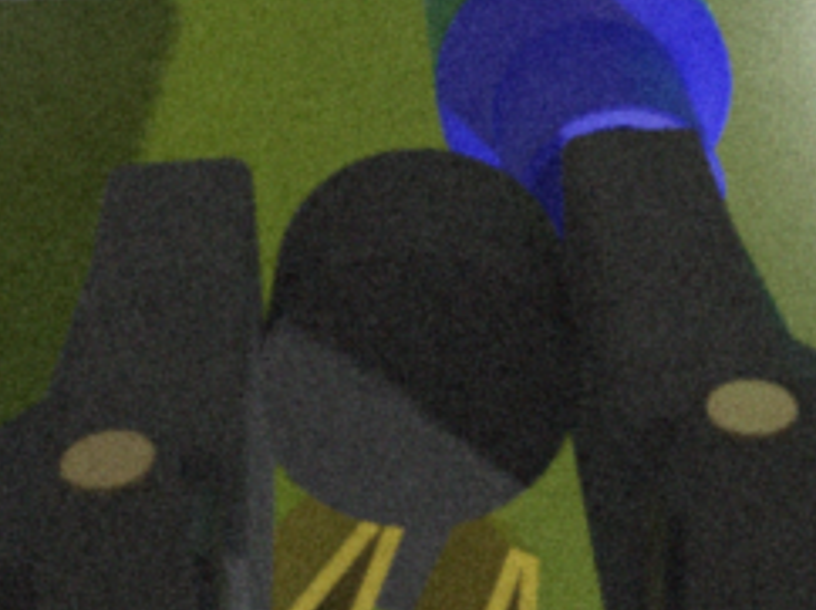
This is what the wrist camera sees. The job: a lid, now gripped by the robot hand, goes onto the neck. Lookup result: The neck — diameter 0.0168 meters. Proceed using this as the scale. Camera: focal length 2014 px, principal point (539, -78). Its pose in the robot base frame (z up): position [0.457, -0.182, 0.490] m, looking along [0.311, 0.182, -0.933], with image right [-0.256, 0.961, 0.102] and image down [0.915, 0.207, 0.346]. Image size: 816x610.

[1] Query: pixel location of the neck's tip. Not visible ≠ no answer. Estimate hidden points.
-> (618, 206)
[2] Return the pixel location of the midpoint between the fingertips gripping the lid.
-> (415, 298)
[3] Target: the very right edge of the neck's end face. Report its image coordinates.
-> (725, 185)
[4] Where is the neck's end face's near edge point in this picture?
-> (601, 109)
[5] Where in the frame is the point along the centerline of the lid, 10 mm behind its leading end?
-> (418, 352)
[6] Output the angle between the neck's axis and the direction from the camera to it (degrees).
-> 29 deg
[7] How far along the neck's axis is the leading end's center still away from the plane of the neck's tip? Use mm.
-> 10 mm
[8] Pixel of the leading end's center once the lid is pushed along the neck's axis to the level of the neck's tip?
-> (414, 207)
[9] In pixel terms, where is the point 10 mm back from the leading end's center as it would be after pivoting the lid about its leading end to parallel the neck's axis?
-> (428, 353)
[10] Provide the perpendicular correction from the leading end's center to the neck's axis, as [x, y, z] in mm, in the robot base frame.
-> [-3.3, 15.2, 0.0]
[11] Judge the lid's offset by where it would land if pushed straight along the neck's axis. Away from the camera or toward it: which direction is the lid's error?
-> Toward the camera.
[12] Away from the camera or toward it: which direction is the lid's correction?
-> Away from the camera.
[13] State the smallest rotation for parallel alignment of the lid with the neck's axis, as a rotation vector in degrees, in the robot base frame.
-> [-4, 0, 0]
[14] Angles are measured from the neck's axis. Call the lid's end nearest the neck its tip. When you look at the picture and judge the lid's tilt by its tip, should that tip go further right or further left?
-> The tip should go further left.
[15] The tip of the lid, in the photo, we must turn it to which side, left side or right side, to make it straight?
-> left
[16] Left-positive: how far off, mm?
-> 15 mm
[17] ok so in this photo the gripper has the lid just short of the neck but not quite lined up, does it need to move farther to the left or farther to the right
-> farther to the right
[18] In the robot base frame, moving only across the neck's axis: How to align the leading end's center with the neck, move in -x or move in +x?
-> -x
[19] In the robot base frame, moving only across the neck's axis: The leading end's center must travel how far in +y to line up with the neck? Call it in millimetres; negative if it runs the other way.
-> 15
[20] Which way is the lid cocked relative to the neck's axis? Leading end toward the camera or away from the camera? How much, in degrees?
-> away, 1 deg
